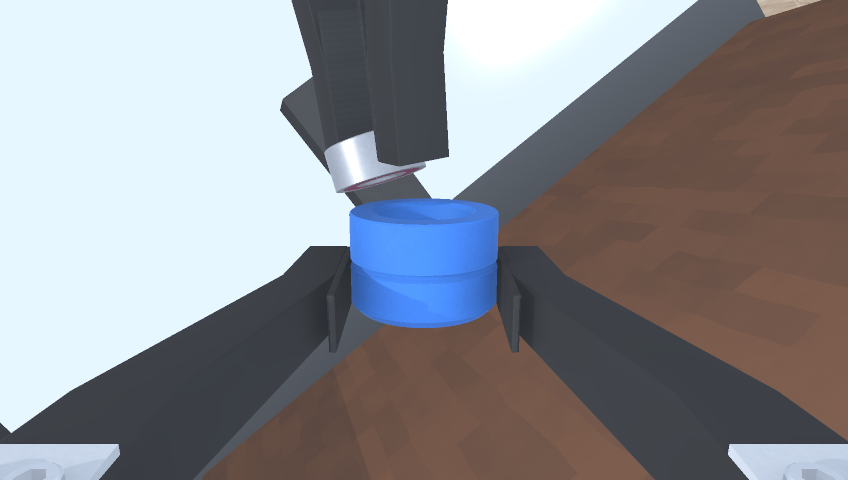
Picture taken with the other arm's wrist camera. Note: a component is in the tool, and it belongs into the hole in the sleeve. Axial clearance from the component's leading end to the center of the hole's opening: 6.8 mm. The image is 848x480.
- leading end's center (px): [381, 179]
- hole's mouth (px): [424, 210]
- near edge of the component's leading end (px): [376, 176]
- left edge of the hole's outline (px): [375, 210]
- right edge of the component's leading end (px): [426, 166]
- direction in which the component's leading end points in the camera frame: [0.29, 0.96, 0.03]
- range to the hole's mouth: 14.6 cm
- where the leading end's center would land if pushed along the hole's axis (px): [381, 206]
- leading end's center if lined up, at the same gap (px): [424, 182]
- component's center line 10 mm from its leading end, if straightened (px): [380, 138]
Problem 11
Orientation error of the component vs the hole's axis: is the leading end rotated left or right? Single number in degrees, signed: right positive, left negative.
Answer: 16
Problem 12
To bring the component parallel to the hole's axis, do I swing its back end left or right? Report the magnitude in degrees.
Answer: right, 16 degrees
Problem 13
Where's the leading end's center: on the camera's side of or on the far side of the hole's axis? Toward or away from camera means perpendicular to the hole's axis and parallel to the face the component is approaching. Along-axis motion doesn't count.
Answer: far side
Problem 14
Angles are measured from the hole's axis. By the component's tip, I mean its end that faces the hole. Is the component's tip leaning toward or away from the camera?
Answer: It's leaning toward the camera.
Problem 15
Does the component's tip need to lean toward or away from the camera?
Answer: It needs to lean away from the camera.
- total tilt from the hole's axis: 20 degrees
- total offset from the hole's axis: 11.4 mm
